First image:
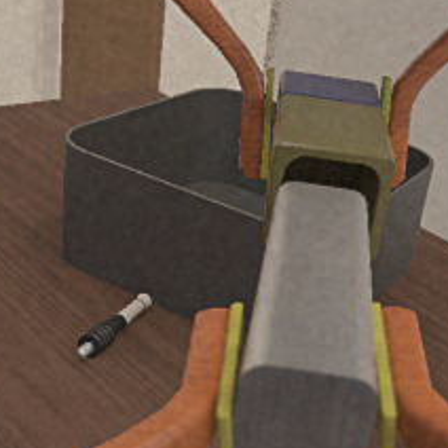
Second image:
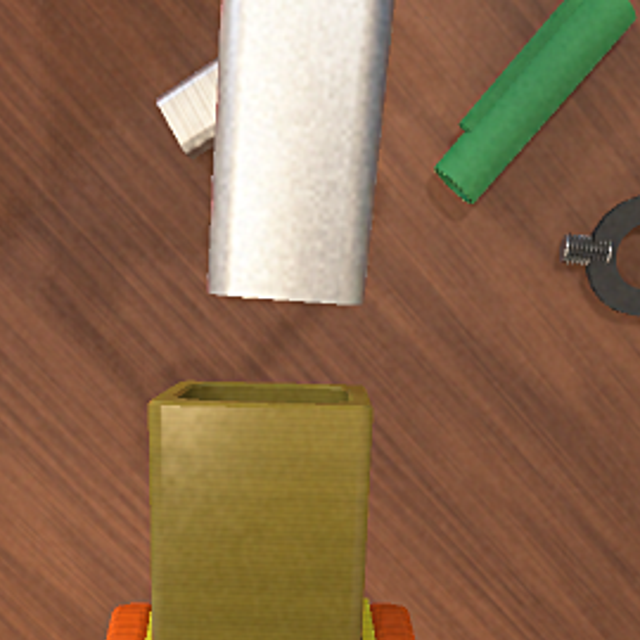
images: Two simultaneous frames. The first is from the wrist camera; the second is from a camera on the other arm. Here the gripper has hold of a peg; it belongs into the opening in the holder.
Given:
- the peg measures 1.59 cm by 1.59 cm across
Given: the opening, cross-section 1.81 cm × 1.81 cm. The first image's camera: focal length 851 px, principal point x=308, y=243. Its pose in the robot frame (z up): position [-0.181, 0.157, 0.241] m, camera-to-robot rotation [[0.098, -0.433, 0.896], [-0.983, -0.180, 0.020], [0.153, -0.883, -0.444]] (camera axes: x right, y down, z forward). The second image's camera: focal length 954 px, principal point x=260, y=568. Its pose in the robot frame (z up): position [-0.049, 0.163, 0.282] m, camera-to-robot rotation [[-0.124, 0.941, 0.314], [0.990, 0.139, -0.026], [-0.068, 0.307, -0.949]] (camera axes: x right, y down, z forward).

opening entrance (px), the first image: x=327, y=205
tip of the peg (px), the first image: x=317, y=227
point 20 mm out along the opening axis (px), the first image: x=330, y=257
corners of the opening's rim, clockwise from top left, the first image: x=286, y=154, x=383, y=168, x=365, y=253, x=272, y=241
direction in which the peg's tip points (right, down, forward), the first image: [0.04, -0.42, 0.91]
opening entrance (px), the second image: x=266, y=392
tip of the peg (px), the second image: x=287, y=295
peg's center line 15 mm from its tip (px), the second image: x=298, y=140
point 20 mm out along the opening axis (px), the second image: x=269, y=195
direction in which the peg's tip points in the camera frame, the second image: [-0.07, 0.94, 0.33]
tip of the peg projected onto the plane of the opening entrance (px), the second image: x=284, y=392
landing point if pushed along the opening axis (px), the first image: x=316, y=202
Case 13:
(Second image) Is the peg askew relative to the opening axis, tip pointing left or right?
left
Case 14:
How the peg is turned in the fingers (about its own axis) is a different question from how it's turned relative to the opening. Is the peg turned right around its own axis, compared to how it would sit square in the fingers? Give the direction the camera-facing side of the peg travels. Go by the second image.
no
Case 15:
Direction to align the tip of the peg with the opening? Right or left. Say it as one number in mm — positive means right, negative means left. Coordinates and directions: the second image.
-2
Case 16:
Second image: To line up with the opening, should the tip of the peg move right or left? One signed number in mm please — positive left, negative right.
+2
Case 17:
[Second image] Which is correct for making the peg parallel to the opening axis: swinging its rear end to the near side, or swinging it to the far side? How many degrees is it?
far side, 3°
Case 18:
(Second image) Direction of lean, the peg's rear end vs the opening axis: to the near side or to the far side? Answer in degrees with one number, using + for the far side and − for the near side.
-3
